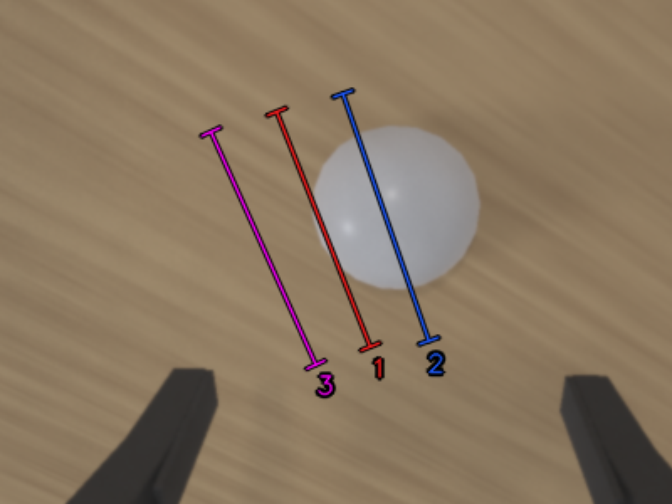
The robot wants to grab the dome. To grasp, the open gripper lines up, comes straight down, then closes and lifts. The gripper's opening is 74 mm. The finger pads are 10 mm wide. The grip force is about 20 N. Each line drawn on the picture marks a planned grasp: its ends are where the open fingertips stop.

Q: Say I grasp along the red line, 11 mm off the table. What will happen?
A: It slips out as the fingers close.
